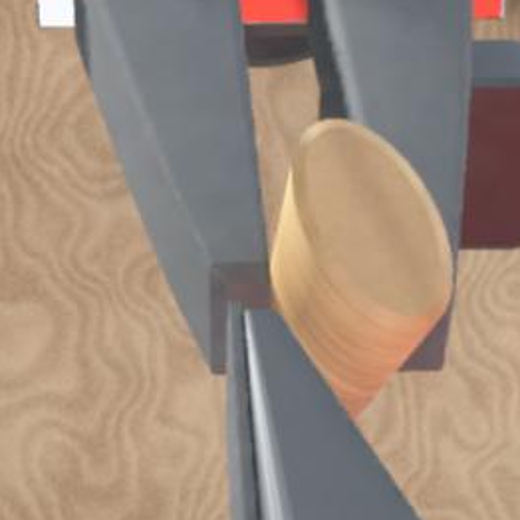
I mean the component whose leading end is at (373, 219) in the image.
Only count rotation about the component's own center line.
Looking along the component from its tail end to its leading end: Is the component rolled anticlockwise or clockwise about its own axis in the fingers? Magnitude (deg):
25° clockwise
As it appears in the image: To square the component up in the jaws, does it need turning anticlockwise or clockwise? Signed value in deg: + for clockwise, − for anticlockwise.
25
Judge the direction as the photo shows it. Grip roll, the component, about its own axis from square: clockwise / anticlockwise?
anticlockwise
